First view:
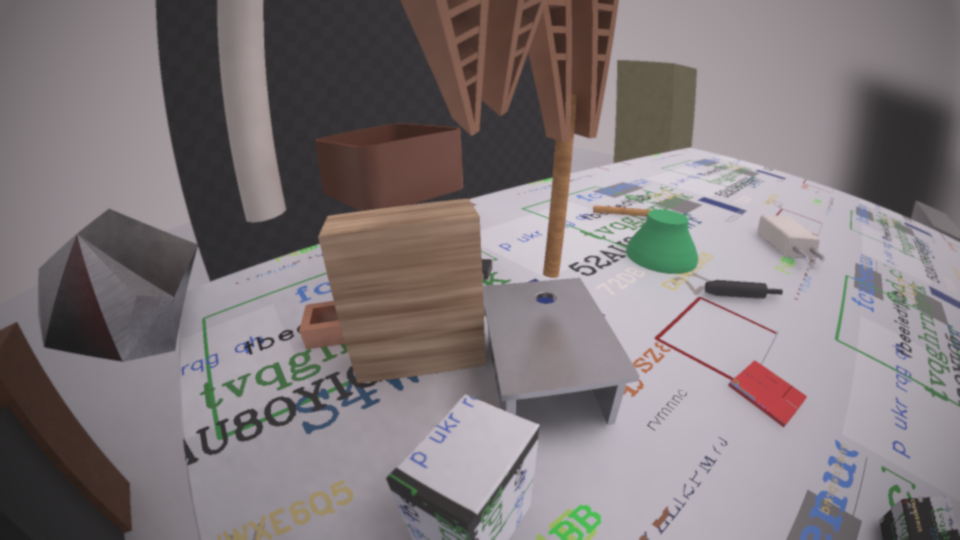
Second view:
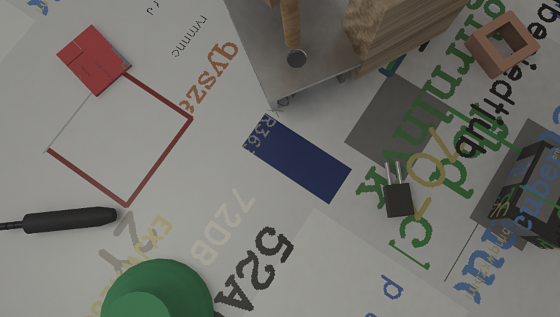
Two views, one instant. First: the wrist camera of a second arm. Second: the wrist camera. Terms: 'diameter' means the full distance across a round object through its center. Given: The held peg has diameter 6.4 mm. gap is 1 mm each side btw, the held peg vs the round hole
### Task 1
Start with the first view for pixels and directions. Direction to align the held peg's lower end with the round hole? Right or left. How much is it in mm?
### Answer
1.6 mm left
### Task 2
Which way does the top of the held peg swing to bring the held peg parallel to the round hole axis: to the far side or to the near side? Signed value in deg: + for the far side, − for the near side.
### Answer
-9
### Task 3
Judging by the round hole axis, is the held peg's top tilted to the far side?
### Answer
Yes
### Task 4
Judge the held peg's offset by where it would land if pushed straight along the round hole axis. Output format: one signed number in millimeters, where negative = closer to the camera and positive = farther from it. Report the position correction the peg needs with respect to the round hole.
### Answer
2.5
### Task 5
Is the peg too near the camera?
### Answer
Yes
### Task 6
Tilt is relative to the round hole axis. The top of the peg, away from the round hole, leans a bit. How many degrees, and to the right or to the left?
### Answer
4° to the right
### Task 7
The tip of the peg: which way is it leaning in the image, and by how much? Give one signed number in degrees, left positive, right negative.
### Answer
4°
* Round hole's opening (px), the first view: [545, 297]
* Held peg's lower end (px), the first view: [550, 274]
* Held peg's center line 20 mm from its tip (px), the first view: [556, 224]
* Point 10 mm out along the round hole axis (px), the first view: [546, 276]
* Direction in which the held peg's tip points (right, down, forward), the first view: [-0.06, 0.94, 0.34]
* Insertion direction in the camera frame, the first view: [0.04, 0.88, 0.47]
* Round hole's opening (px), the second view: [296, 58]
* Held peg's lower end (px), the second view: [293, 41]
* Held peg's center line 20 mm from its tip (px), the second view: [291, 24]
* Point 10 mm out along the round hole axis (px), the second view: [297, 48]
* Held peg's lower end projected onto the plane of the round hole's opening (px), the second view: [292, 53]
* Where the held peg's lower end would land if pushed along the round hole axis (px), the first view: [549, 301]
